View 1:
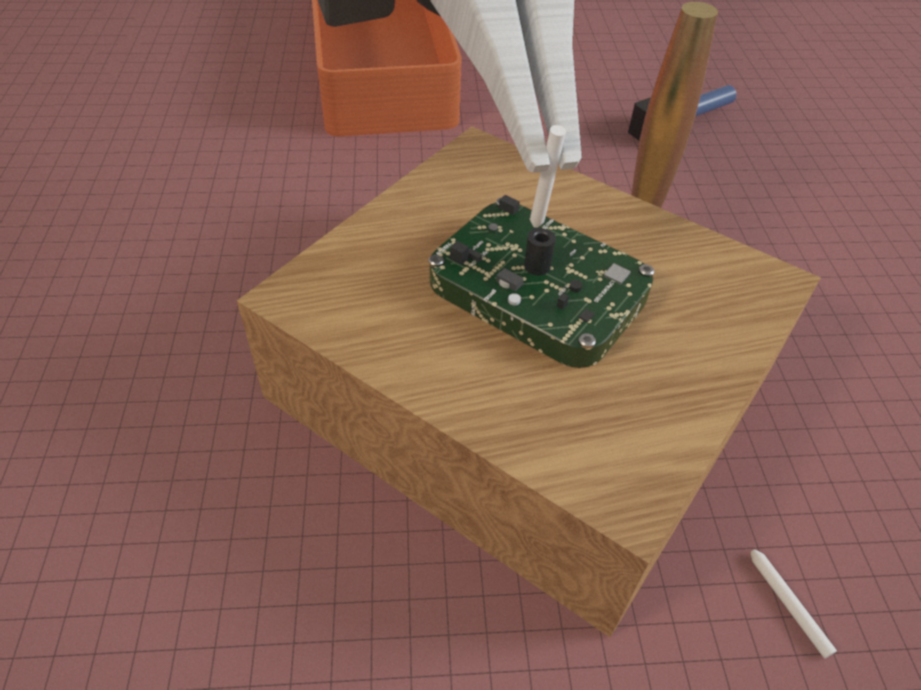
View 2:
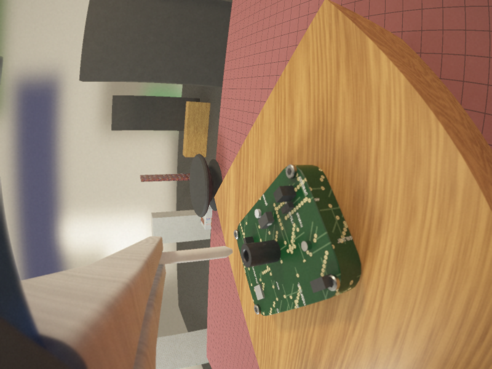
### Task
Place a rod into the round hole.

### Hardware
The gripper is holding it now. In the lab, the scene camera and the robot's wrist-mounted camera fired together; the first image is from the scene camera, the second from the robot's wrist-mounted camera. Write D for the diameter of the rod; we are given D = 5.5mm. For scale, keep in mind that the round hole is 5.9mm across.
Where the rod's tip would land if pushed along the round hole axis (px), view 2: (245, 248)
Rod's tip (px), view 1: (535, 225)
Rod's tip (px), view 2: (232, 250)
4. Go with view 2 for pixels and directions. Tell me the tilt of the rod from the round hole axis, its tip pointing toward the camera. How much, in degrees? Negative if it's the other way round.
6
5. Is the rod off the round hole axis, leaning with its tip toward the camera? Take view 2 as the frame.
Yes
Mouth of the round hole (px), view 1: (541, 236)
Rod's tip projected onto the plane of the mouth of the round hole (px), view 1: (533, 238)
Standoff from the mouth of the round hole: 7 mm
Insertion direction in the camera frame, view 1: [-0.03, 0.66, 0.75]
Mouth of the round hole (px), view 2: (245, 255)
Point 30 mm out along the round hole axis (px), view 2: (184, 264)
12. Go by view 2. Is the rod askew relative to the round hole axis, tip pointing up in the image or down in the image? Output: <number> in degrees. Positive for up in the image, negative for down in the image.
-1
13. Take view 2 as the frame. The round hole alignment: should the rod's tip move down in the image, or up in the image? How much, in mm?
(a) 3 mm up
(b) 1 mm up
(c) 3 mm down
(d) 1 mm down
c
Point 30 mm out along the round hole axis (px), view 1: (550, 175)
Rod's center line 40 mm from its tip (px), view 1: (554, 145)
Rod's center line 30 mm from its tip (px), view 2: (167, 257)
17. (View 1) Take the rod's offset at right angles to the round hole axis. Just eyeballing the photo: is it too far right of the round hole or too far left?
It's too far left.
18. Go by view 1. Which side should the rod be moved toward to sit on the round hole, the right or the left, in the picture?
right
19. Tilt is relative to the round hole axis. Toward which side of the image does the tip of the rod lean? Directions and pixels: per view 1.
Left
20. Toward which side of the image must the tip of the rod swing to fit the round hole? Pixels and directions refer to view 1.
Right
